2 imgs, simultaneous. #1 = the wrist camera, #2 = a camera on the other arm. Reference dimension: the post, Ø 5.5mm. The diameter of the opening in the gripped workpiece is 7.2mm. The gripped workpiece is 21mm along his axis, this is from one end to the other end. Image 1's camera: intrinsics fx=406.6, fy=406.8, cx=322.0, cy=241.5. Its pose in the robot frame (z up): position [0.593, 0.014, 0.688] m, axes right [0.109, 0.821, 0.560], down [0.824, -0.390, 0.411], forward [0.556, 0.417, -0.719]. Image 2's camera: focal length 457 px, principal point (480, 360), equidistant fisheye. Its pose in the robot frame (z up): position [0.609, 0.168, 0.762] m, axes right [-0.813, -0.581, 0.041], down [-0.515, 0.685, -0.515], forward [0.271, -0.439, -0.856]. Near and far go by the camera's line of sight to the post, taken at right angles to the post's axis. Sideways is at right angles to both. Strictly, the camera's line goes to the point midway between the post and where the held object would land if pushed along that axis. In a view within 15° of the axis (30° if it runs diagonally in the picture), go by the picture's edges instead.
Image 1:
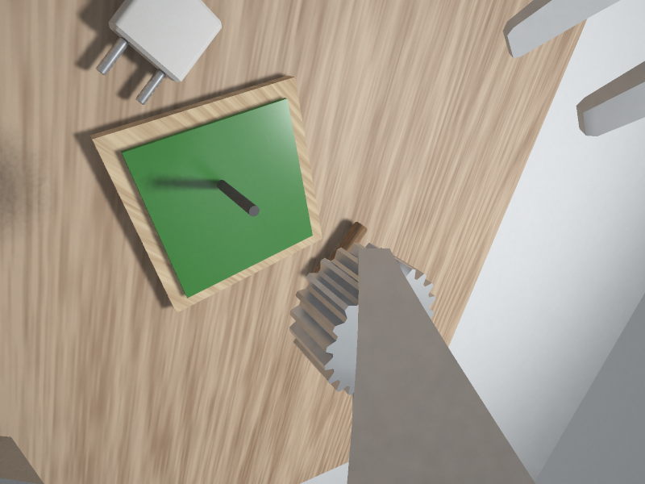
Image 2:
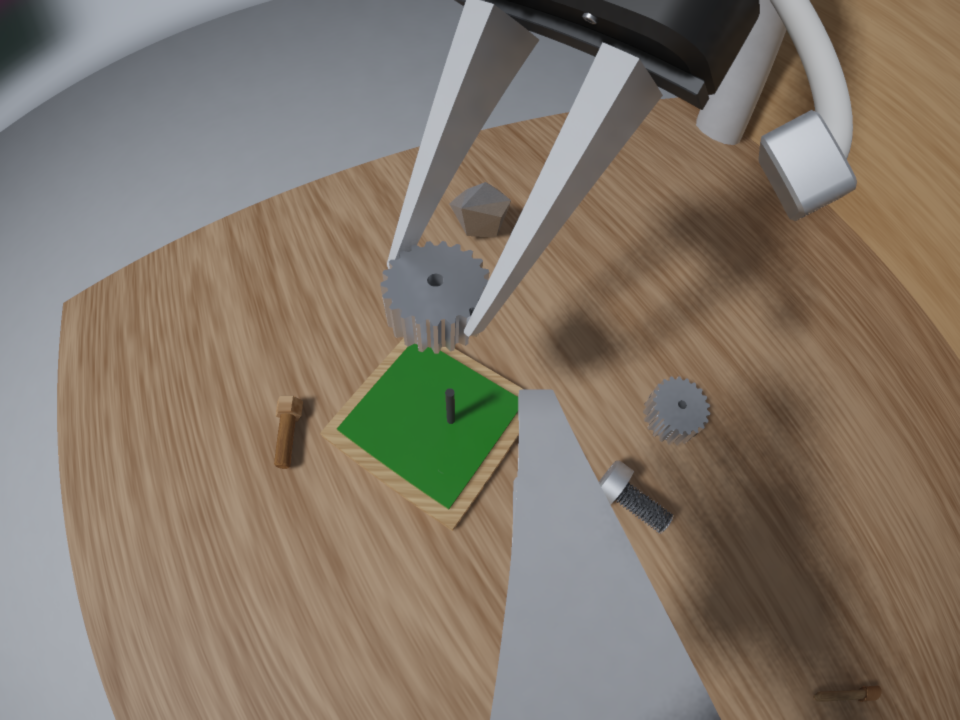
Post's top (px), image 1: (254, 211)
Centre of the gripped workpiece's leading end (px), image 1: (345, 301)
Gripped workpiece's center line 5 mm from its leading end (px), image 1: (354, 309)
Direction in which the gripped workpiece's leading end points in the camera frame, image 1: [-0.56, -0.39, 0.73]
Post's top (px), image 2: (449, 392)
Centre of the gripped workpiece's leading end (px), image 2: (436, 309)
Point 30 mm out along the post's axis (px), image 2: (448, 366)
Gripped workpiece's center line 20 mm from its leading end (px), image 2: (435, 281)
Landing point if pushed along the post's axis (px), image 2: (441, 384)
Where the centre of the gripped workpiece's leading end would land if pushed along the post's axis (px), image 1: (255, 224)
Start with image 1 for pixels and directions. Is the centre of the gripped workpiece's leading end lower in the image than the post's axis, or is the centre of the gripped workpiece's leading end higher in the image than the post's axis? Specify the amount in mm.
Lower, 4 mm
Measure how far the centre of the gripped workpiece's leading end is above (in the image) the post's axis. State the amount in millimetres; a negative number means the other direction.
-4
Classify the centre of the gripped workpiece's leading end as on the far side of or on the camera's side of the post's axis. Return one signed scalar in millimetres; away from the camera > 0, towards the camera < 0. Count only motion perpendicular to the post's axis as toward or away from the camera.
+5
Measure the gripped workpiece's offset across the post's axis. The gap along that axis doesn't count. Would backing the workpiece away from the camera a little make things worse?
Yes
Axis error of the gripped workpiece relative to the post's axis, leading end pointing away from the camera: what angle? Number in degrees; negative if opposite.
+1
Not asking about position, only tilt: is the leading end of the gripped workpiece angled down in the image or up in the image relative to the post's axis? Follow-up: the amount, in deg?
Down, 1°
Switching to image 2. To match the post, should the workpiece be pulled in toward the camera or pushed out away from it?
Pulled in
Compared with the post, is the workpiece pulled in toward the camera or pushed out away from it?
Pushed out
